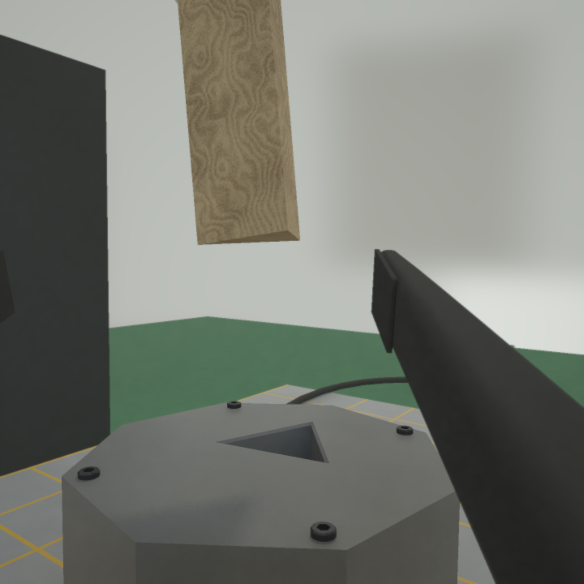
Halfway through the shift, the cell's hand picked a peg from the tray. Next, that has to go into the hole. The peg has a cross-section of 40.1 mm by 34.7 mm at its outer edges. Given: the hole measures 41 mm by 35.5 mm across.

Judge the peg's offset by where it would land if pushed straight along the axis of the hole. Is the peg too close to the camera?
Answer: Yes.

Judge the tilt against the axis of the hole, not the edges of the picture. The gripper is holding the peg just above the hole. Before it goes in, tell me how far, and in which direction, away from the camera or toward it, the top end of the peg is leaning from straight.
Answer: 4 degrees, away from the camera

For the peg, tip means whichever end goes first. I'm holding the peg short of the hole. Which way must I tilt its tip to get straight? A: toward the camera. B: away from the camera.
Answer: B

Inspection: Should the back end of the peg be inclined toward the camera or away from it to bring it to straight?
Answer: The back end should be inclined 4° toward the camera.

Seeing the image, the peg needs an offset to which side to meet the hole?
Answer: The right

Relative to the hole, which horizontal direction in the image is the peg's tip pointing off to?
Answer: Right
